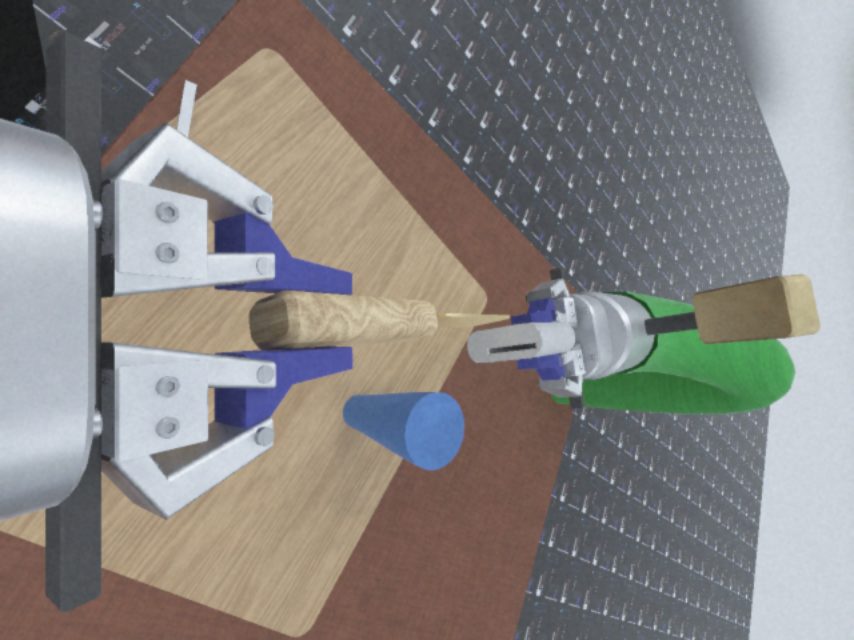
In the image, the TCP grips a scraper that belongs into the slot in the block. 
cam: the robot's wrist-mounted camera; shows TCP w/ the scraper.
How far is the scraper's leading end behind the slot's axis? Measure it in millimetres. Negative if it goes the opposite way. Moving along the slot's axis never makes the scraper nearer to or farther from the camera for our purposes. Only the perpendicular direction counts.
7.4
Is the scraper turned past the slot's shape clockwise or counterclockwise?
counterclockwise
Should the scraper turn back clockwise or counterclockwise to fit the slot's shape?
clockwise
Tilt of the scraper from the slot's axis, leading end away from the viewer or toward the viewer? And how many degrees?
Away, 7°
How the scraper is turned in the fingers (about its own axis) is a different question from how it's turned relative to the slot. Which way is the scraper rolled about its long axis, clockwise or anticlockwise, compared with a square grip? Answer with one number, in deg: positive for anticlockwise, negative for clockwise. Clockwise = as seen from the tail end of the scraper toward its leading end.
11
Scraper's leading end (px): (492, 321)
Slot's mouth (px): (511, 348)
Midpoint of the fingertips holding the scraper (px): (336, 321)
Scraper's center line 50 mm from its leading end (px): (446, 321)
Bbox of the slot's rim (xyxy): [488, 342, 535, 353]
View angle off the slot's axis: 29°
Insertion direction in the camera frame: [0.65, -0.01, 0.76]
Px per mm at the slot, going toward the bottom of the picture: 1.8
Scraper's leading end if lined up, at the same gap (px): (506, 349)
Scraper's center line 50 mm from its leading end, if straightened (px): (436, 322)
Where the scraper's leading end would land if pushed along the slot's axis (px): (497, 321)
